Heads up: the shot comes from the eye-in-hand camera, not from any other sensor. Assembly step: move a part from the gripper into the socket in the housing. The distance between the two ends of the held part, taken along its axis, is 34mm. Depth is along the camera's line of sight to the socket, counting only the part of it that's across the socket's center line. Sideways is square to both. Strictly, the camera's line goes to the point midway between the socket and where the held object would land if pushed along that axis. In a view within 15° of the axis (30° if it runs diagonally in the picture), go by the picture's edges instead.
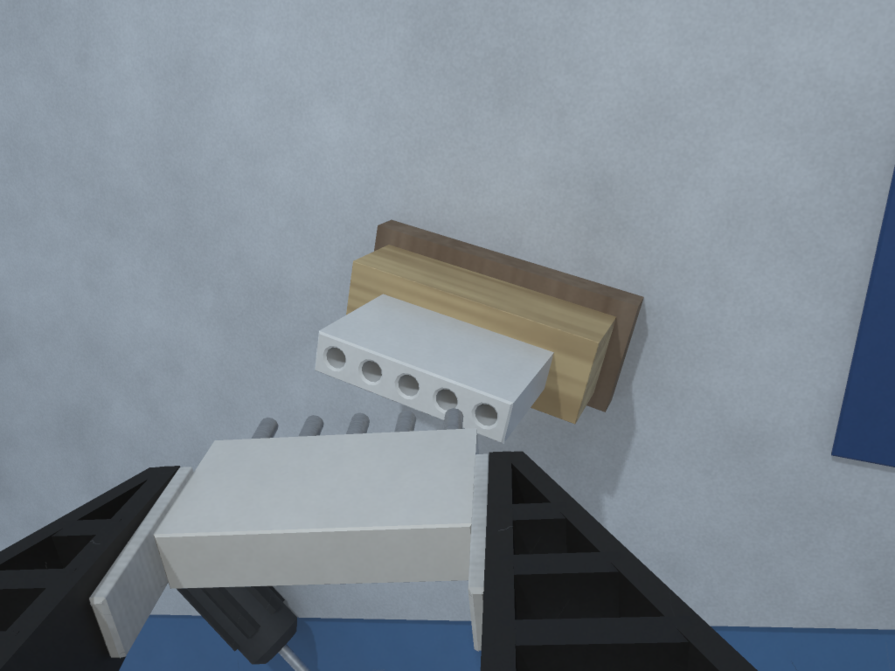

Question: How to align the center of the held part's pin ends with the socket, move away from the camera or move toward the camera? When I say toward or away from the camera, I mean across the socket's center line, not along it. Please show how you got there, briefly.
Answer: Leading end at [360, 420], socket at [407, 386]
Gap along the axis ≈ 15.9 mm
Pushed straight in, it lands at [402, 385]
Its miss has a component of 3.2 px away from the camera
Scale that way ≈ 4.32 px/mm
Offset = 3.2 / 4.32 = 0.7 mm
=> toward
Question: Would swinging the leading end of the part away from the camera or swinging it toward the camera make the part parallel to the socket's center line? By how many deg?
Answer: 12 degrees toward
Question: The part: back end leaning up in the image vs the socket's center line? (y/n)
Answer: no
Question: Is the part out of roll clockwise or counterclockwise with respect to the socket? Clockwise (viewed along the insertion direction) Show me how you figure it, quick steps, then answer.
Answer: Across its leading end, its midline runs from [260, 425] to [462, 415]
Matched to the socket, that would run from [259, 401] to [461, 439]
So it's rolled about 15° counterclockwise
=> counterclockwise
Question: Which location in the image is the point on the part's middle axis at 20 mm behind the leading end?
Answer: [337, 491]
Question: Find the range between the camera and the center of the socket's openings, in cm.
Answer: 13.9 cm
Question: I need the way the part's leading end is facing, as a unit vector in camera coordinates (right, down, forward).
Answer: [0.06, -0.40, 0.91]
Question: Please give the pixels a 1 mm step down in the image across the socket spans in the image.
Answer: 5.3
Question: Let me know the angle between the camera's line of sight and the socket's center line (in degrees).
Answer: 36
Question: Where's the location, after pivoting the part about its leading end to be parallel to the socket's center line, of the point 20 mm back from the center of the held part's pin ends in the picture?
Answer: [292, 478]
